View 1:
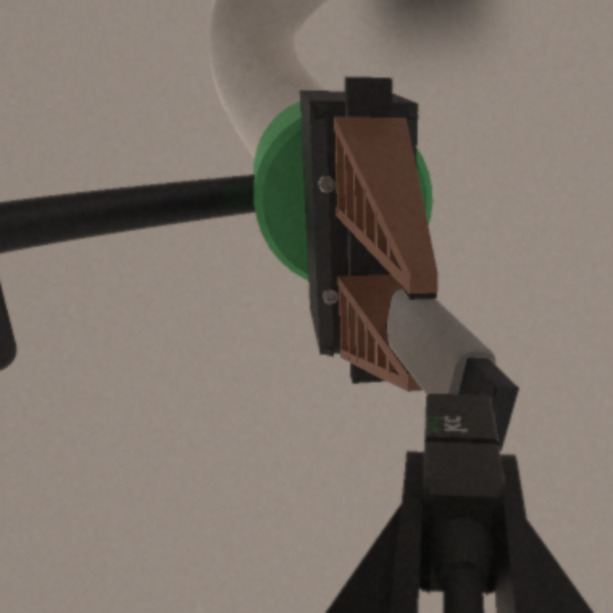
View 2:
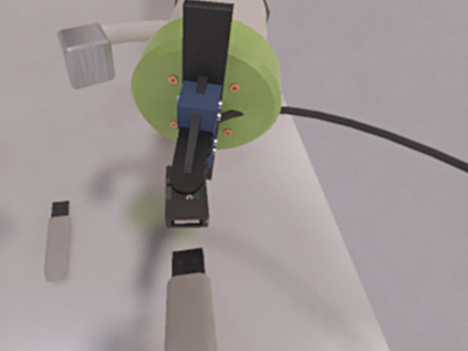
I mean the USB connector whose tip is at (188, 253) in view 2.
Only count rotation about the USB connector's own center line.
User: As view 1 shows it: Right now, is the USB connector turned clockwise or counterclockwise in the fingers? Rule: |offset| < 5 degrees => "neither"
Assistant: Clockwise
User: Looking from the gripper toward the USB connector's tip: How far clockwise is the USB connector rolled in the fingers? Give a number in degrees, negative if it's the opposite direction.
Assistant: -11
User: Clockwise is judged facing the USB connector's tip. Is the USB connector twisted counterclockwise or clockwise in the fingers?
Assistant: Clockwise
